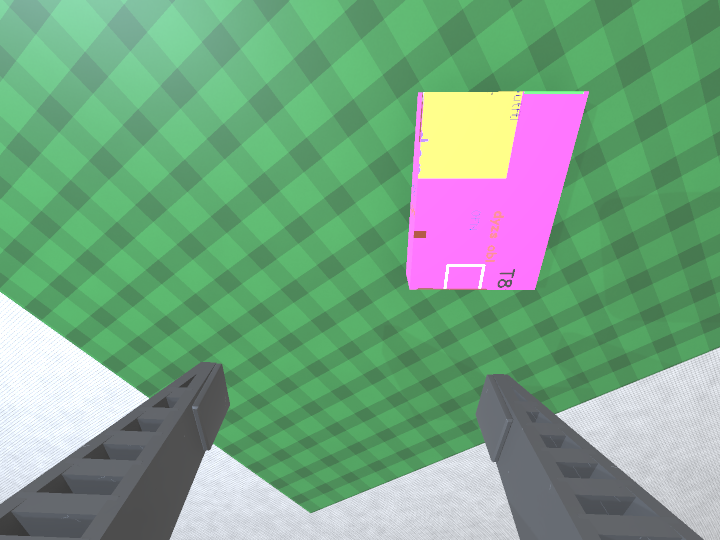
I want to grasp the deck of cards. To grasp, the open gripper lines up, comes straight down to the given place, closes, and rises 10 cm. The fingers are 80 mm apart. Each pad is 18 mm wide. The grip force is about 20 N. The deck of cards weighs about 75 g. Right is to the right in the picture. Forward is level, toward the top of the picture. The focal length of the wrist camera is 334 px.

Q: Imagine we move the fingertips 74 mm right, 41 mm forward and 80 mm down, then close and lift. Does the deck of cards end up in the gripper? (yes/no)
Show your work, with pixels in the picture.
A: Open fingertips: (432, 192) and (602, 199)
Their height above the table: 6 mm
Way in: a finger hits the deck of cards at (430, 217).
Answer: no
